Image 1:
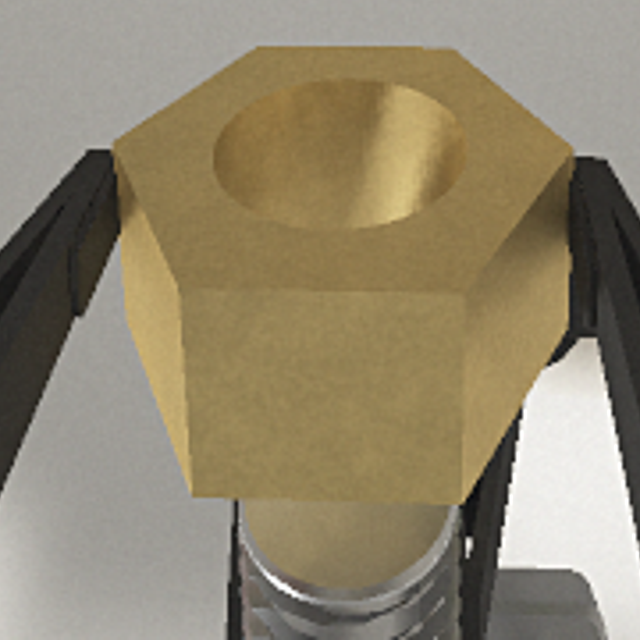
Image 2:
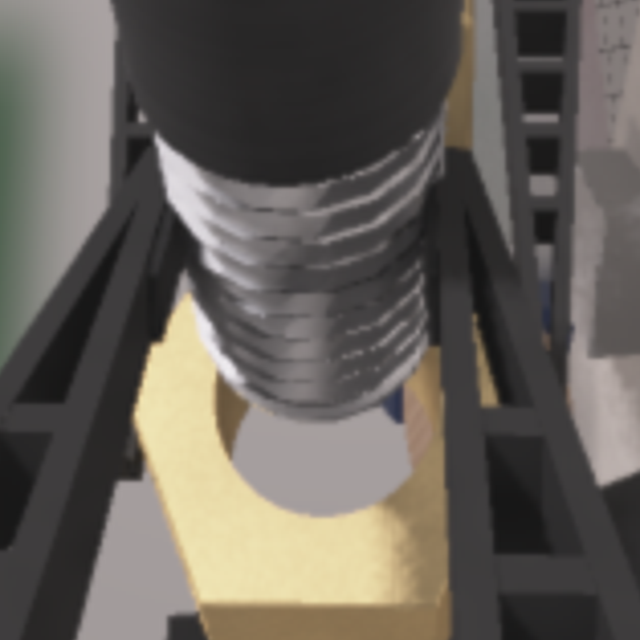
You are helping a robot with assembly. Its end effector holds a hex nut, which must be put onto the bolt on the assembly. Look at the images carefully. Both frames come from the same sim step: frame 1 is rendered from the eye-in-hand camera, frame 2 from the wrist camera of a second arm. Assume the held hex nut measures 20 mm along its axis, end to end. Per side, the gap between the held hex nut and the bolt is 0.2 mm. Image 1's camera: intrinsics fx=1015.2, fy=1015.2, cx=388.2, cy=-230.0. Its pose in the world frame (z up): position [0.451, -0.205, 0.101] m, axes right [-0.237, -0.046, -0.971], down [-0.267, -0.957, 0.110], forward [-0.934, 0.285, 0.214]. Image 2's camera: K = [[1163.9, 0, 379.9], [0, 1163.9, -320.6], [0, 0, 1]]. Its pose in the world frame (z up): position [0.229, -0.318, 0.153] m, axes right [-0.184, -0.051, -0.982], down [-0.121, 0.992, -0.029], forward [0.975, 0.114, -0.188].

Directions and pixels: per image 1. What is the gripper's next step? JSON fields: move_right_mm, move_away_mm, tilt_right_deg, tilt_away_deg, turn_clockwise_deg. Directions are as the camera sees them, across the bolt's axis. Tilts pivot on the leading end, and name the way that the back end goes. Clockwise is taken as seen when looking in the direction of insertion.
{"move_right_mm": 0.0, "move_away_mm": 0.0, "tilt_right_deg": 0, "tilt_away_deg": 0, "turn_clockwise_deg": 0}
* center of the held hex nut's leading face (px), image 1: (345, 326)
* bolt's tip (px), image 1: (348, 484)
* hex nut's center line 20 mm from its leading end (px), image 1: (341, 148)
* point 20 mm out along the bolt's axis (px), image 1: (345, 321)
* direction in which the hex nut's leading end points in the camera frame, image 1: [0.01, 0.97, 0.23]
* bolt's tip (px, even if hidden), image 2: (319, 294)
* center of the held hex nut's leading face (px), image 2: (327, 384)
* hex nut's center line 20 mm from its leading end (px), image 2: (334, 461)
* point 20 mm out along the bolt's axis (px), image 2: (328, 387)
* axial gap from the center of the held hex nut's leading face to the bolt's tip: 19.5 mm
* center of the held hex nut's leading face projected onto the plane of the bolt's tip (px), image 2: (319, 294)
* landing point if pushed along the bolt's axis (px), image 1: (348, 484)
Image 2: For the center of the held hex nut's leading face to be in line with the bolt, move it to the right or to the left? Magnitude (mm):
0.0 mm
